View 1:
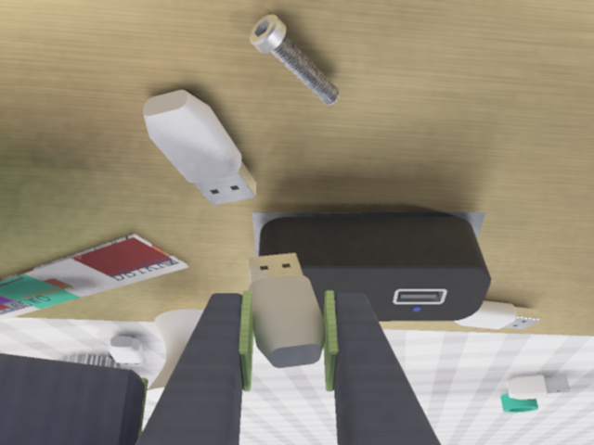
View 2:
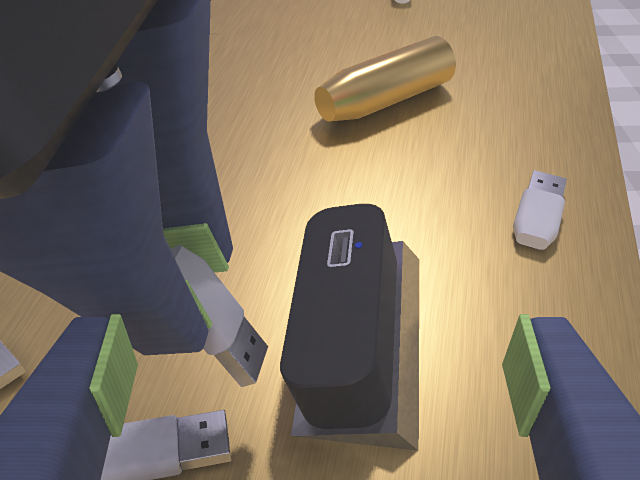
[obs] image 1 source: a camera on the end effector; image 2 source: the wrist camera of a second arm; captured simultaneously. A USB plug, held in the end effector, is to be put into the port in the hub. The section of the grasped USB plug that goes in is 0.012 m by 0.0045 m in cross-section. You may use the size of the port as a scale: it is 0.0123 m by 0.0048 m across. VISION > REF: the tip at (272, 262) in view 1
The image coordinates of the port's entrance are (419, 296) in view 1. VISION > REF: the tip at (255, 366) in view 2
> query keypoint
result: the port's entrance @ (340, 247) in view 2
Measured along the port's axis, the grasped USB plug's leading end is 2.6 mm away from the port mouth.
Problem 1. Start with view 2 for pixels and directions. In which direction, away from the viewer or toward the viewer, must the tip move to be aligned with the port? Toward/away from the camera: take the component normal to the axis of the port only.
Away
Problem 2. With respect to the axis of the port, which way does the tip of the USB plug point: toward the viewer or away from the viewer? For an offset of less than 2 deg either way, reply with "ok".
Toward
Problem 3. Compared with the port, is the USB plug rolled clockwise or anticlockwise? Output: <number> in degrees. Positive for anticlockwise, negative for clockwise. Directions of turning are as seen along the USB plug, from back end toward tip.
-0.1
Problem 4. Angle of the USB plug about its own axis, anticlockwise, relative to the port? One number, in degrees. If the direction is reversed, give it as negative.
-0.1
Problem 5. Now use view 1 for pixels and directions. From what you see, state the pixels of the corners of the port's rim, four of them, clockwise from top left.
(398, 290), (444, 290), (440, 302), (395, 302)
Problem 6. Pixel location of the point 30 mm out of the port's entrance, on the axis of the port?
(442, 397)
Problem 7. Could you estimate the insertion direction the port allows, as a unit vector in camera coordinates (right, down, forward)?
[0.00, -0.69, 0.72]
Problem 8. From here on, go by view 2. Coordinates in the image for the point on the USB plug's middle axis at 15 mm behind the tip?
(219, 323)
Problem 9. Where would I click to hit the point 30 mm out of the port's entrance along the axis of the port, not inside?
(311, 163)
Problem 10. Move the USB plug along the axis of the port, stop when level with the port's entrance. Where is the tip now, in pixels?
(258, 372)
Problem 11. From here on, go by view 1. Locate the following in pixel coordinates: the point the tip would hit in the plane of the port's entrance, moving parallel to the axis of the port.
(272, 255)
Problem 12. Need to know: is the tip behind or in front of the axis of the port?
In front
